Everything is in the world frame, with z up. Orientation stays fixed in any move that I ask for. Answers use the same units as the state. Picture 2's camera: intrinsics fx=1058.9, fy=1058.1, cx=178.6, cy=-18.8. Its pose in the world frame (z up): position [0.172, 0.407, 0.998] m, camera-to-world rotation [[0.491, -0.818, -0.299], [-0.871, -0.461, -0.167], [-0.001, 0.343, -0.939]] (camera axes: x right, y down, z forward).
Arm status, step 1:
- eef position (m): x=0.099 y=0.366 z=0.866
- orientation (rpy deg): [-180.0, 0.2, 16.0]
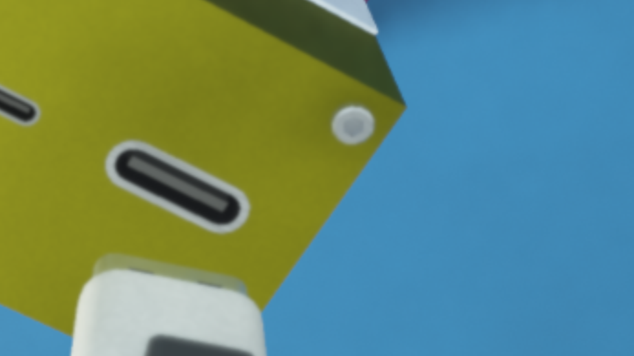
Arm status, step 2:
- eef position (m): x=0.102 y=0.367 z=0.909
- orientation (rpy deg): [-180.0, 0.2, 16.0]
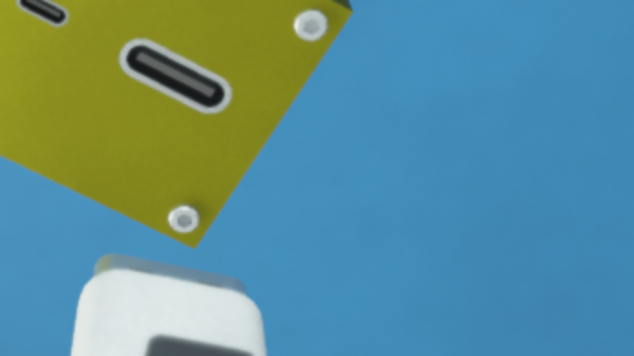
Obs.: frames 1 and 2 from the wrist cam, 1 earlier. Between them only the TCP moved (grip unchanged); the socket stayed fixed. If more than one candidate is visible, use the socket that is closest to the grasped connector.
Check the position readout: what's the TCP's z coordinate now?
0.909

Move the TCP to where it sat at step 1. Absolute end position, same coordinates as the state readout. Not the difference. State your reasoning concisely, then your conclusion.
Now at x=0.102 y=0.367 z=0.909
Move by x=-0.003 y=-0.001 z=-0.043
x: 0.102 - 0.003 = 0.099
y: 0.367 - 0.001 = 0.366
z: 0.909 - 0.043 = 0.866
So: x=0.099 y=0.366 z=0.866
